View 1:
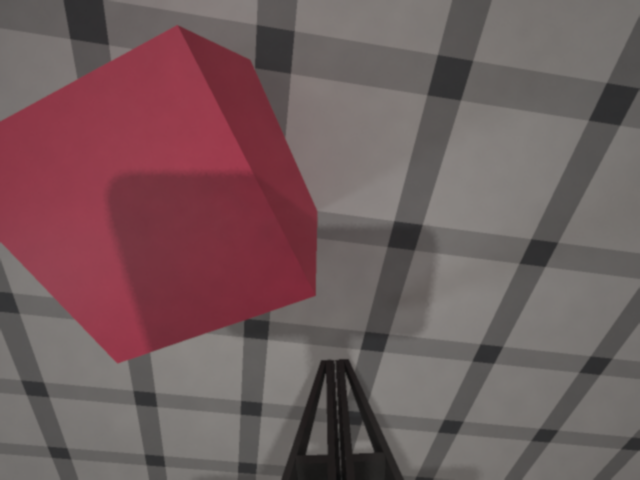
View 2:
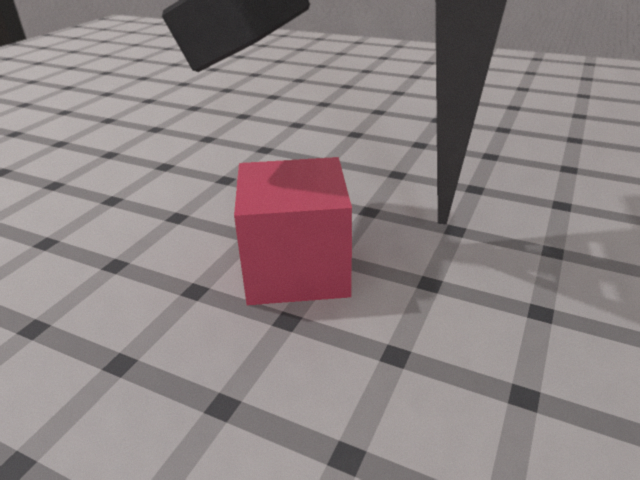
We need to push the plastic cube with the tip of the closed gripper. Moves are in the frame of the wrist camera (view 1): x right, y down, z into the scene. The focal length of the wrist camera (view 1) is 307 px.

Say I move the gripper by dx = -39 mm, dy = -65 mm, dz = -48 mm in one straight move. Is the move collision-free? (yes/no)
no

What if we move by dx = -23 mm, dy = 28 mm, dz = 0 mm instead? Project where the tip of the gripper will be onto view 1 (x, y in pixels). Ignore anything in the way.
(263, 452)

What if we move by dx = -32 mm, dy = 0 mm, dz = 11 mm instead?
(241, 351)

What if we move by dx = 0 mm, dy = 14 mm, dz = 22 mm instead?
(332, 377)
